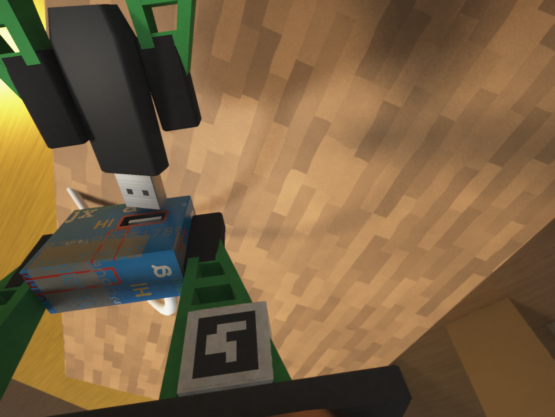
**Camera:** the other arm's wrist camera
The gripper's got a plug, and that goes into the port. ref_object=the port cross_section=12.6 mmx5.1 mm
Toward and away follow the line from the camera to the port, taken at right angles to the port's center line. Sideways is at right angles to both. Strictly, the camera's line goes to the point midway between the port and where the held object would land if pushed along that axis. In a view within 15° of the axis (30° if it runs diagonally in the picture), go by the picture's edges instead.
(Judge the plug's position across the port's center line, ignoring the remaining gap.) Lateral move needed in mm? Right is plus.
-2.6 mm
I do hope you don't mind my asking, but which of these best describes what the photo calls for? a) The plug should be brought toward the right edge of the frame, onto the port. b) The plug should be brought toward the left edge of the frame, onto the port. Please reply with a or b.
b
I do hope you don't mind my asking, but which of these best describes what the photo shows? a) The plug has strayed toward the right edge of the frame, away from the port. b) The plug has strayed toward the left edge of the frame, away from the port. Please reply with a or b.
a
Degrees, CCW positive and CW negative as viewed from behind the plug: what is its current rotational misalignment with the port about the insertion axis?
-18°
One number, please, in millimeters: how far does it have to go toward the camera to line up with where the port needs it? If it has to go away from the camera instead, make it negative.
+5.1 mm
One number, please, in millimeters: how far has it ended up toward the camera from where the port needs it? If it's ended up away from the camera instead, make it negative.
-5.1 mm
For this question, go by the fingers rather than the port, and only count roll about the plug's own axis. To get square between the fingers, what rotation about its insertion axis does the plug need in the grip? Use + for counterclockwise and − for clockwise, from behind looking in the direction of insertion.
20°
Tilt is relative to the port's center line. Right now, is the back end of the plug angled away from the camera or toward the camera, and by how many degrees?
Toward the camera, 2 degrees
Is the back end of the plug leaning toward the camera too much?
Yes
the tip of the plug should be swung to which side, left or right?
right
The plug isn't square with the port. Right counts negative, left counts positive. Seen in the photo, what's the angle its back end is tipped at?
-2°
